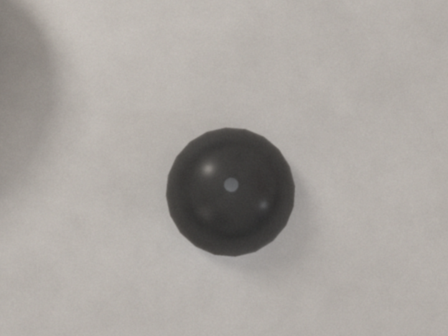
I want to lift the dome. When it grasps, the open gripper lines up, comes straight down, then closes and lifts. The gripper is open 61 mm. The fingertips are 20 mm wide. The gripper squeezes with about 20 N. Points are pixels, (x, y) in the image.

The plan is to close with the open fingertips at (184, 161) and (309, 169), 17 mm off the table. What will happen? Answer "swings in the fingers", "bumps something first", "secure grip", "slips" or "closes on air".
bumps something first
